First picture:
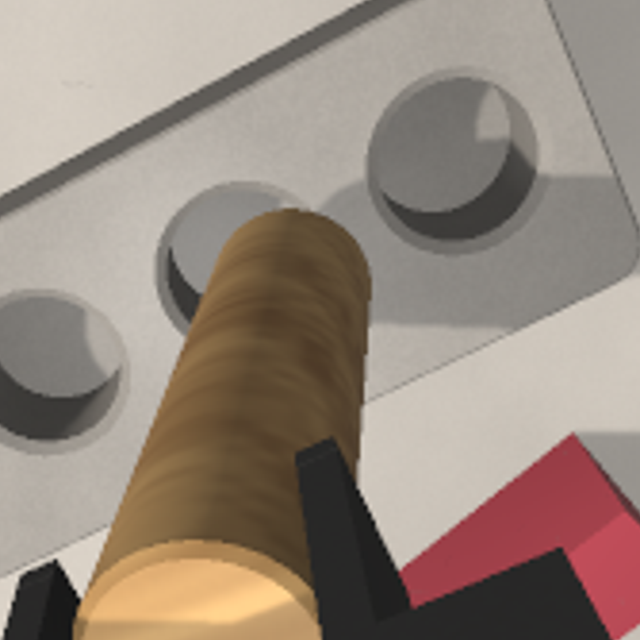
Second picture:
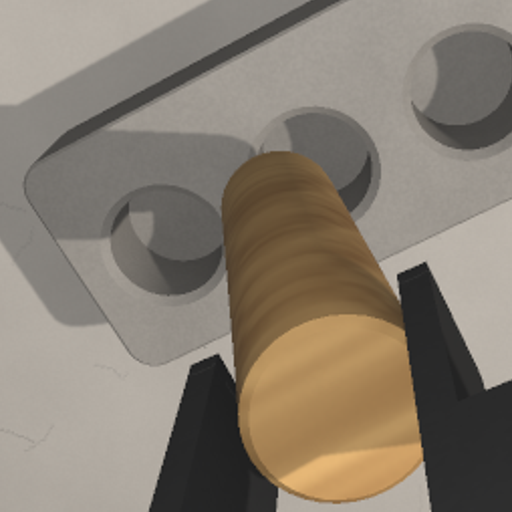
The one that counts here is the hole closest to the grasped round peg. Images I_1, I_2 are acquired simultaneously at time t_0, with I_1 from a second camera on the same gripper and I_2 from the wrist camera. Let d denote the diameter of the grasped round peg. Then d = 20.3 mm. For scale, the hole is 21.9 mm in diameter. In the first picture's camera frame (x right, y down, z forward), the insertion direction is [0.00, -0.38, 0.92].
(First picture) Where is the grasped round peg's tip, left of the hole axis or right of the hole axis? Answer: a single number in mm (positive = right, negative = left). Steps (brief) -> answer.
Tip at (292, 283), hole at (245, 272)
Gap along the axis ≈ 14.0 mm
Pushed straight in, it lands at (287, 257)
Its miss has a component of 41.8 px right
Scale that way ≈ 7.22 px/mm
Offset = 41.8 / 7.22 = 5.8 mm
Answer: 5.8

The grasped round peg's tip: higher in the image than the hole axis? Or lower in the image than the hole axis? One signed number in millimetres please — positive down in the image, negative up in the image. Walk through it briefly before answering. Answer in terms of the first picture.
Tip at (292, 283), hole at (245, 272)
Gap along the axis ≈ 14.0 mm
Pushed straight in, it lands at (287, 257)
Its miss has a component of 14.9 px up in the image
Scale that way ≈ 7.11 px/mm
Offset = 14.9 / 7.11 = 2.1 mm
Answer: -2.1

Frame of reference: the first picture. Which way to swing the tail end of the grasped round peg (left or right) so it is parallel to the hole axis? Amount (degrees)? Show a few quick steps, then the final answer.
Tip at (292, 283)
50 mm back along its center line: (252, 459)
If it were straight, that would be at (321, 424)
The difference has a component of 67.8 px left
At about 10.55 px/mm, that's 67.8 / 10.55 = 6.4 mm
Its tail end leans asin(6.4 / 50) = 7° that way, so its tip points right
Answer: 7 degrees right

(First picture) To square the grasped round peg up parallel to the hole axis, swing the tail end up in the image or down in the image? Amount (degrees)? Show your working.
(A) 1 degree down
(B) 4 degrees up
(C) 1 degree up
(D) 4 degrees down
Tip at (292, 283)
50 mm back along its center line: (252, 459)
If it were straight, that would be at (321, 424)
The difference has a component of 37.3 px down in the image
At about 9.86 px/mm, that's 37.3 / 9.86 = 3.8 mm
Its tail end leans asin(3.8 / 50) = 4° that way, so its tip points up in the image
Answer: B
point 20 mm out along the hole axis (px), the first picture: (248, 313)
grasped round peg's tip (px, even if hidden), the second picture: (279, 207)
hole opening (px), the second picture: (313, 172)
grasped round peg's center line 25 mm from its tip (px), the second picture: (291, 246)
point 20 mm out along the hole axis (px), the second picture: (311, 206)
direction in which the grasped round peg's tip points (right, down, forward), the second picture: [-0.13, -0.31, 0.94]
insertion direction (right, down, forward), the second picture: [0.00, -0.38, 0.92]
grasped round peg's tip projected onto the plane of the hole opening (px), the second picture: (283, 183)

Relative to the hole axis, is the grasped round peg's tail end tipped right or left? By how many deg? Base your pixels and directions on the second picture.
7 degrees right
